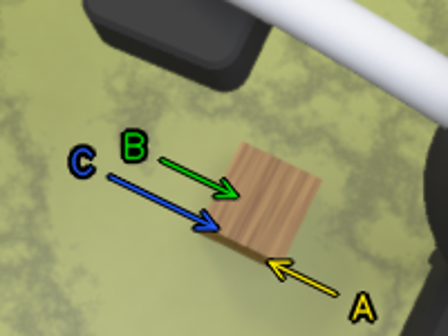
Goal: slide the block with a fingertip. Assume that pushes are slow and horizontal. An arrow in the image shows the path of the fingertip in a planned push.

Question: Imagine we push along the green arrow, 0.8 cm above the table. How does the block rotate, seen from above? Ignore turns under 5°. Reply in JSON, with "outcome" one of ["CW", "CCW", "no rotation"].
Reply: {"outcome": "no rotation"}
